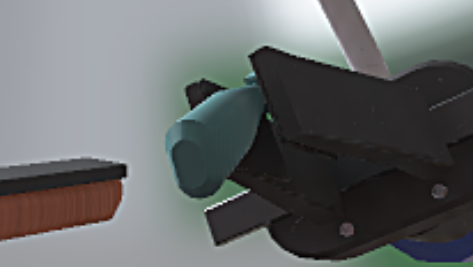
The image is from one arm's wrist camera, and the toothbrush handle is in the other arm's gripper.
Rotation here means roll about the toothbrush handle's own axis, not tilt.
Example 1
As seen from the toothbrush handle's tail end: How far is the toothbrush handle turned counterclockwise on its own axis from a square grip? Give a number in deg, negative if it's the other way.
11

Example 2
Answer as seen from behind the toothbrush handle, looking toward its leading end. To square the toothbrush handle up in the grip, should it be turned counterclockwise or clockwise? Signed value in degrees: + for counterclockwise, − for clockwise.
-11
